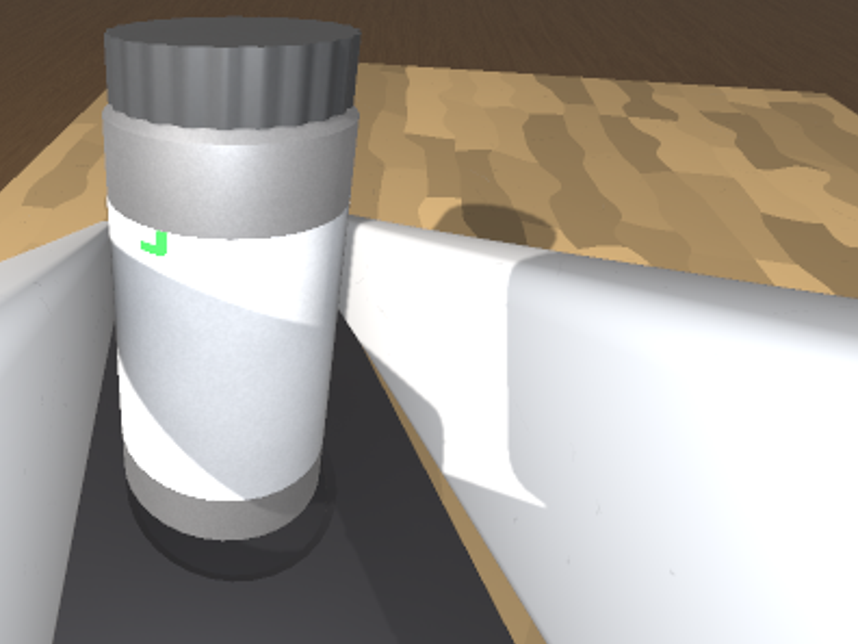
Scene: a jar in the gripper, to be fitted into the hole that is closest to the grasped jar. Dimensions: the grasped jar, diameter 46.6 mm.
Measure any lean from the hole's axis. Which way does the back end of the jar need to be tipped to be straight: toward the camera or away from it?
The back end needs to be tipped toward the camera.
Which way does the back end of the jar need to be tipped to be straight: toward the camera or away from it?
The back end needs to be tipped toward the camera.
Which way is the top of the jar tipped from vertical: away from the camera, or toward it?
away
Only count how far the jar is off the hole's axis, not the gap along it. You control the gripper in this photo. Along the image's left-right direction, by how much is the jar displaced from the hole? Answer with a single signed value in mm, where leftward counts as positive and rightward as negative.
+2 mm
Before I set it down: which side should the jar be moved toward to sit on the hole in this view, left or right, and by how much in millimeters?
Right, 2 millimeters
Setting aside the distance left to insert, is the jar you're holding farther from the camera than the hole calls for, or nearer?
Nearer
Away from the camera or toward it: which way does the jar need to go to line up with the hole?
away
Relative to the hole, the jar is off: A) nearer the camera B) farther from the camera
A
